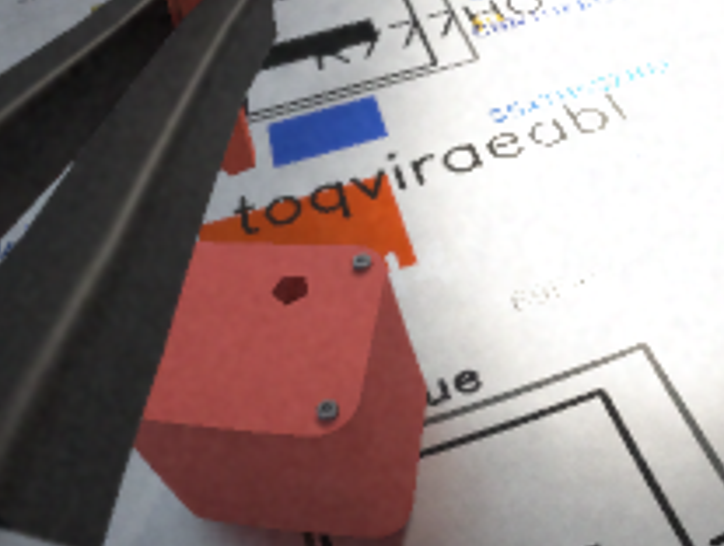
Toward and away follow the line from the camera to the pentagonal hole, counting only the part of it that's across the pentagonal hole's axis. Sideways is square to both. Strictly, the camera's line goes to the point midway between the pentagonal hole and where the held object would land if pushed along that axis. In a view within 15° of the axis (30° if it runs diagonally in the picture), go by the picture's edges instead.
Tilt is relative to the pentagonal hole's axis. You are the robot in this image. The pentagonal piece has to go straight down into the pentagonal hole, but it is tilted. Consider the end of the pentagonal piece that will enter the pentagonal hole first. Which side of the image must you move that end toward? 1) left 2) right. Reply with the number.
2
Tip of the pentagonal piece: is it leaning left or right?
Left.
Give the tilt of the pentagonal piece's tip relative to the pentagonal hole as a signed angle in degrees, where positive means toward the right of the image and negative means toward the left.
-3°
